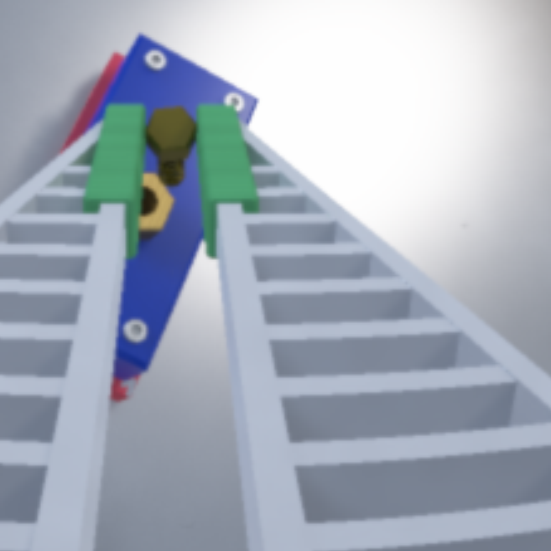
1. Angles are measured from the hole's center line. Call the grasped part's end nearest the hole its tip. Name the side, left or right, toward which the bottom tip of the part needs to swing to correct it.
left

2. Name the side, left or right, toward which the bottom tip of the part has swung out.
right

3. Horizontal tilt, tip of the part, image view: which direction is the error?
Right

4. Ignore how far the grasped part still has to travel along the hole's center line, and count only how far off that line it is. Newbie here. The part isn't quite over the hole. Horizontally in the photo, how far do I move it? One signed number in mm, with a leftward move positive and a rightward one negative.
+3.5 mm

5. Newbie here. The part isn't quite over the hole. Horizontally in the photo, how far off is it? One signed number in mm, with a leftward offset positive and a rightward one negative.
-3.5 mm

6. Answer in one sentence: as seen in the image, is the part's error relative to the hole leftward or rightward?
Its error is rightward.

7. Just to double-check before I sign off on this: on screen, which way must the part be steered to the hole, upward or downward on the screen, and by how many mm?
Downward, 3.3 mm

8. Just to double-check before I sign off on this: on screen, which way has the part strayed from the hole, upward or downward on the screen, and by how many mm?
Upward, 3.3 mm

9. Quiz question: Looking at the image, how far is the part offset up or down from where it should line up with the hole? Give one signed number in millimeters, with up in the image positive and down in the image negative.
+3.3 mm
